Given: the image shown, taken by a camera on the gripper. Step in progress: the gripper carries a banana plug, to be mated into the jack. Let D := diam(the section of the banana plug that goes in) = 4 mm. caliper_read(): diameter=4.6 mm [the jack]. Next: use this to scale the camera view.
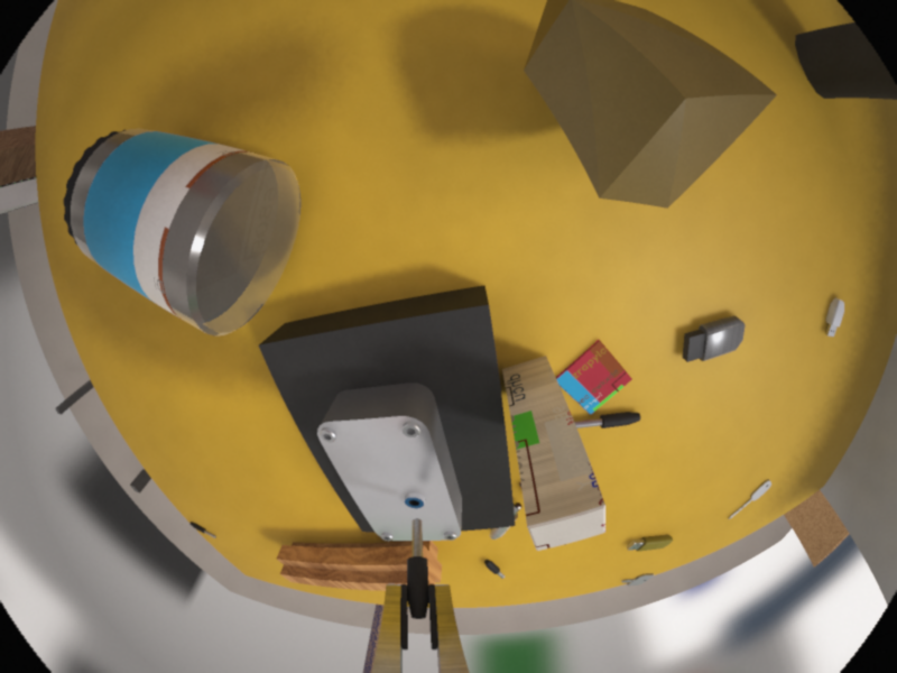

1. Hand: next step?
Swing the banana plug's tail end 7° left, pivoting on its tip. Shift the banana plug 2 mm left and 1 mm to the far side. Then push it straight in.
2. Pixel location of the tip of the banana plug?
x=417, y=520
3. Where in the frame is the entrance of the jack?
x=414, y=502
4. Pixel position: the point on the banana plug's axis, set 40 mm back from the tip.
x=418, y=616
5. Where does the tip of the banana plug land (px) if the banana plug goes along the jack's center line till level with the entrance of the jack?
x=419, y=503
